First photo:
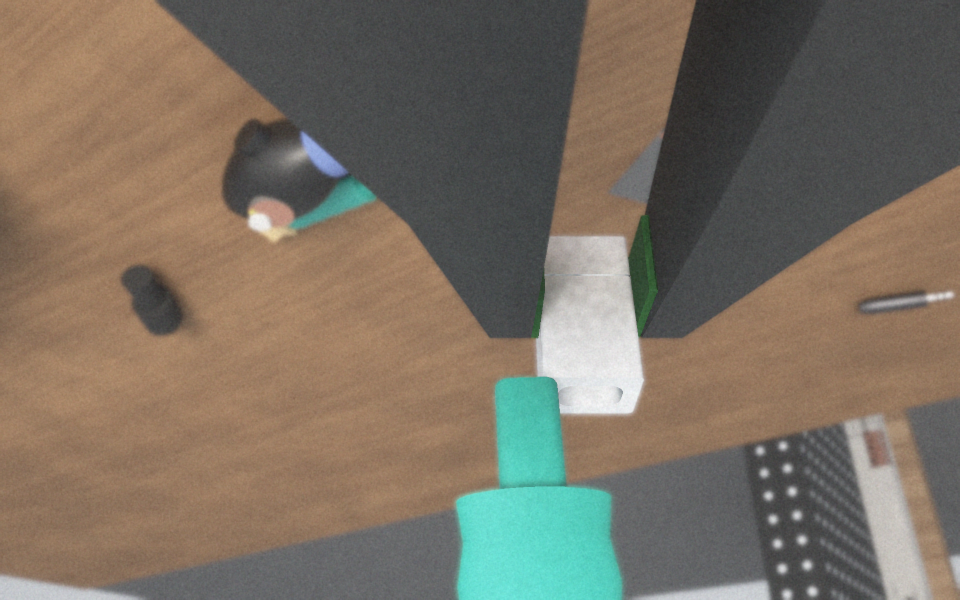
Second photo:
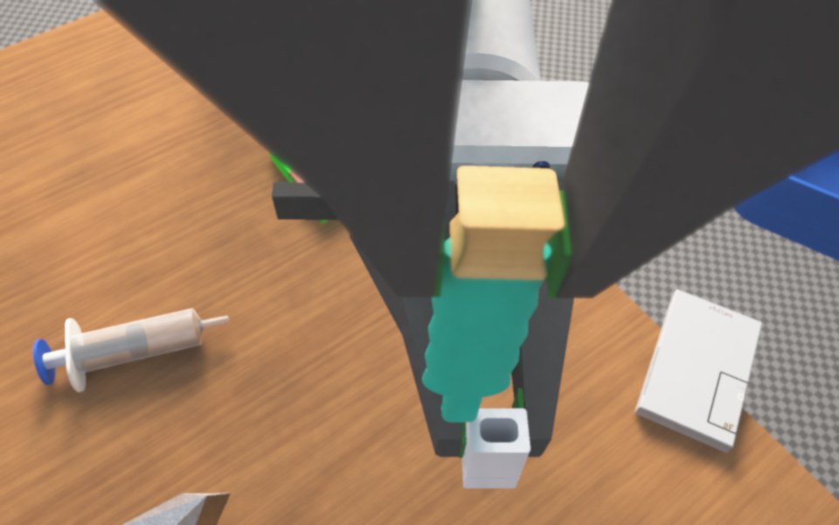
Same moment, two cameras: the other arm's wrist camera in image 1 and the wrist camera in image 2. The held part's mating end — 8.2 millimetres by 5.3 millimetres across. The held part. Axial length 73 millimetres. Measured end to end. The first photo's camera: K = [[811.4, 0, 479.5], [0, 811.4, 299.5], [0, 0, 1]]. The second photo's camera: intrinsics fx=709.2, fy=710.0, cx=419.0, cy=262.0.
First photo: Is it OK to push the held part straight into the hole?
No. Shift the held part 8 mm to the right and 5 mm away from the viewer. Then guide it straight in.
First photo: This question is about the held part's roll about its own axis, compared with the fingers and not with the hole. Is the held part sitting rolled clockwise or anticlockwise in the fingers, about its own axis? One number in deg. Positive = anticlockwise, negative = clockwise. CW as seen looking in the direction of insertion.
0.0
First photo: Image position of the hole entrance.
[589, 396]
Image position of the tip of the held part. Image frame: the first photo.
[525, 386]
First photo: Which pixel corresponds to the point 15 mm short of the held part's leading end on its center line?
[533, 496]
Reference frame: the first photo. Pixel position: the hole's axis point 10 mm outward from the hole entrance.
[595, 465]
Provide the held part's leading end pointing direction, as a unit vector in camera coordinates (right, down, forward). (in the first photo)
[-0.03, -0.82, 0.57]
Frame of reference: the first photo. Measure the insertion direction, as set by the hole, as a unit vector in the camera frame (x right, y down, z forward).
[0.00, -0.83, 0.56]
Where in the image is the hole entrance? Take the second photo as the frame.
[499, 430]
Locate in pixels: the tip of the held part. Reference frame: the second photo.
[459, 411]
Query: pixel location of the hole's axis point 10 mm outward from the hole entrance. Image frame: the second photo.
[504, 411]
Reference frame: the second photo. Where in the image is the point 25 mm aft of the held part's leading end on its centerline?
[471, 358]
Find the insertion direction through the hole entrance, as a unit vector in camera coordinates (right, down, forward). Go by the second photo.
[-0.02, 0.59, 0.80]
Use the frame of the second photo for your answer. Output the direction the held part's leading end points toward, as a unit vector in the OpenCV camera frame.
[-0.06, 0.60, 0.80]
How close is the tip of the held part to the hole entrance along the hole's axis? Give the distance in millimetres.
1 mm
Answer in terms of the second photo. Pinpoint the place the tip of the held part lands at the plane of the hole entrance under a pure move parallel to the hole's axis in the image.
[459, 413]
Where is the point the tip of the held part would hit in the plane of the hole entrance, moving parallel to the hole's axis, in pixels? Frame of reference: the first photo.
[525, 381]
